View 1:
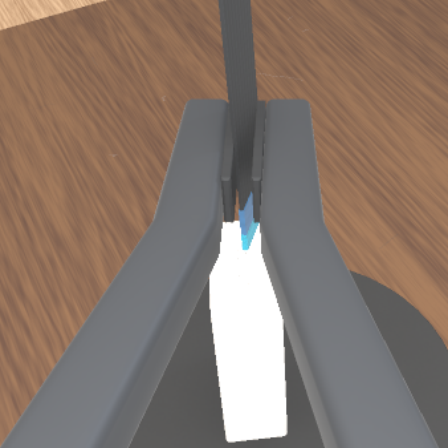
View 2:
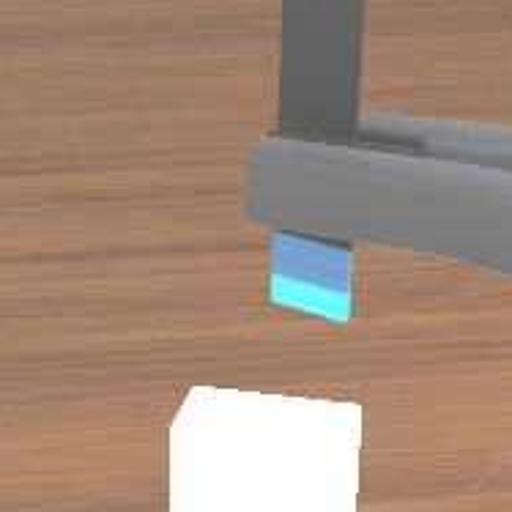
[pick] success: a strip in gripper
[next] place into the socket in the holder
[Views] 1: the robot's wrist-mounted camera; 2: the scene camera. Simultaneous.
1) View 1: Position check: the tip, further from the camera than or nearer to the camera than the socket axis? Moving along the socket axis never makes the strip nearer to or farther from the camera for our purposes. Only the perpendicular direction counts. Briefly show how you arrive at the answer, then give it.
View 1: tip at [254, 227], socket at [242, 263]
View 2: tip at [309, 310], socket at [267, 415]
Let g be the gap along the axis, d the offset away from view 1's camera, and s the offset to the right in view 1
s ≈ 2.8 mm
In view 1 it looks 6.3 mm out along the axis: 0.66 g + 0.75 d - 0.01 s = 6.3
In view 2 it looks 5.1 mm across the axis (right is positive): -0.98 d + 0.2 s = 5.1
Solving: g = 14.9 mm, d = -4.6 mm
Final answer: Nearer
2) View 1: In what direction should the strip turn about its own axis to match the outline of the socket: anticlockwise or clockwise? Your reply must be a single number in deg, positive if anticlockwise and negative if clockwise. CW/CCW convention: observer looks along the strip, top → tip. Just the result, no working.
21
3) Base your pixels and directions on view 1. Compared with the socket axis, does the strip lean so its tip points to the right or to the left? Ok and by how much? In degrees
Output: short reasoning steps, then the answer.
Tip at [254, 227]
30 mm back along its center line: [243, 97]
If it were straight, that would be at [246, 96]
The difference has a component of 2.8 px to the left
At about 6.26 px/mm, that's 2.8 / 6.26 = 0.4 mm
Its top leans asin(0.4 / 30) = 1° that way, so its tip points to the right
Final answer: Right, 1°
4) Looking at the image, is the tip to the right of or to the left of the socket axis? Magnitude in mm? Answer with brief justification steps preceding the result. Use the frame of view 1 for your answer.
Tip at [254, 227], socket at [242, 263]
Gap along the axis ≈ 14.9 mm
Pushed straight in, it lands at [258, 280]
Its miss has a component of 14.2 px to the right
Scale that way ≈ 5.14 px/mm
Offset = 14.2 / 5.14 = 2.8 mm
Final answer: Right, 2.8 mm
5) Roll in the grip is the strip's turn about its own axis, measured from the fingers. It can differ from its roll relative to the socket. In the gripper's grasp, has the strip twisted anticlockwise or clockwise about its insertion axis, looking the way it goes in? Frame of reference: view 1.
Clockwise
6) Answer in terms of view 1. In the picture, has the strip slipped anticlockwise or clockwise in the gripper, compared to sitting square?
clockwise
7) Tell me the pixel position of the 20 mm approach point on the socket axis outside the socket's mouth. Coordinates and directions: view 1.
[236, 190]
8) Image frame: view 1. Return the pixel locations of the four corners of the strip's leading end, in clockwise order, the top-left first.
[261, 204], [266, 205], [248, 250], [242, 249]
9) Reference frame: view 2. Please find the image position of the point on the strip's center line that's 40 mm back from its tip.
[322, 15]
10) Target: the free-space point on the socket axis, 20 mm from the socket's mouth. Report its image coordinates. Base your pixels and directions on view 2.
[272, 278]
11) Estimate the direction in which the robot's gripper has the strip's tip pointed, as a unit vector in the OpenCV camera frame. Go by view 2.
[0.00, 0.85, 0.52]
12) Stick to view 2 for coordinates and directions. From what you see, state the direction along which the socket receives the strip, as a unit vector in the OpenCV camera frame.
[0.00, 0.86, 0.51]
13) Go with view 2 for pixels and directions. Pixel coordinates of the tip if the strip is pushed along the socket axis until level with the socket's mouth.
[304, 410]
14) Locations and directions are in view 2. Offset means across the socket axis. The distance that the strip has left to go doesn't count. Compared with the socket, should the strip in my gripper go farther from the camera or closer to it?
It should go closer to the camera.
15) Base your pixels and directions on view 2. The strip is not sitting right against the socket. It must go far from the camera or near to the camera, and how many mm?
Near to the camera, by 1.8 mm.
